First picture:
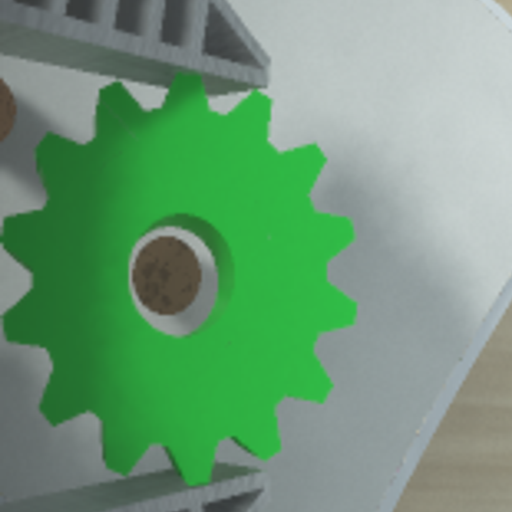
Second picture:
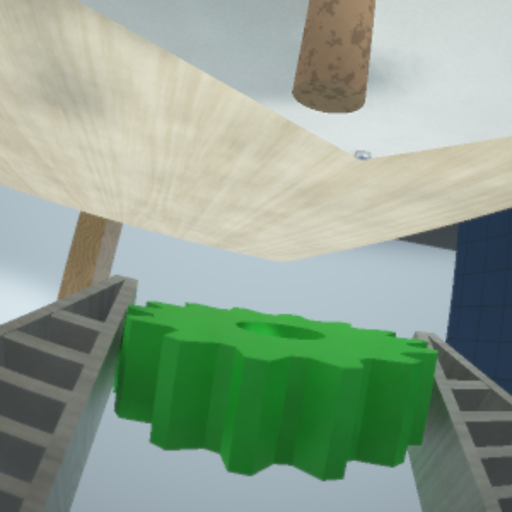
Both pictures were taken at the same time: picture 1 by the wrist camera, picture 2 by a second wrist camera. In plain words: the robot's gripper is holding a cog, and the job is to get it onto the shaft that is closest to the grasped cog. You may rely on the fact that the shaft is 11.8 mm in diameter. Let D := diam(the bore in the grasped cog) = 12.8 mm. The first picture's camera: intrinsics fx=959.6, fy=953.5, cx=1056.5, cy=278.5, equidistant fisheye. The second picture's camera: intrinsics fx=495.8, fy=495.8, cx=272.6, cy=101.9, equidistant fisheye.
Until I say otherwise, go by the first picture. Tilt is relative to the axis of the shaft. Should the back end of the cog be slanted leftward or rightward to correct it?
It should be slanted leftward.
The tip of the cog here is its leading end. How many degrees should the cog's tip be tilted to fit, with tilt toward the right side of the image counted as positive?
7°
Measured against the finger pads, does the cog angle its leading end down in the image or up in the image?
Down
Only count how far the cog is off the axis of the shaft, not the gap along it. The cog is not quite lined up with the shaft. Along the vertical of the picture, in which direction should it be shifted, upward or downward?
Upward
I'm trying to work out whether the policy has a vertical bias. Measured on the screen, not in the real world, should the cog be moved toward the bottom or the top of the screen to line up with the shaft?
Top
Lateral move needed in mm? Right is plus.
-0.9 mm
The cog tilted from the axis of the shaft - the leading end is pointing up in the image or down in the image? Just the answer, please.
Down
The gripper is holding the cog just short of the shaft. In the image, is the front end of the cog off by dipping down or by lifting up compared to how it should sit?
down
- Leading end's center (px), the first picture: (170, 282)
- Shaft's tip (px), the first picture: (166, 275)
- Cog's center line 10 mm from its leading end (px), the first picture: (179, 276)
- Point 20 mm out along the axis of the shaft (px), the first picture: (165, 275)
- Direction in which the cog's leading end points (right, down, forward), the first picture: [-0.86, 0.06, 0.51]
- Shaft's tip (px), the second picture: (328, 97)
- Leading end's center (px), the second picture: (280, 330)
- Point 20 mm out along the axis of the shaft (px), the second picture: (308, 220)
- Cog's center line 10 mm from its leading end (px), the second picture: (270, 396)
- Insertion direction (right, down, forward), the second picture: [0.19, -0.89, 0.41]
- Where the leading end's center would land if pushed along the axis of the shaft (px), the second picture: (321, 98)
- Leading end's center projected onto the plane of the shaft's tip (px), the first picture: (172, 281)
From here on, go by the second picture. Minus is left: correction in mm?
1.0 mm
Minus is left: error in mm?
-1.0 mm
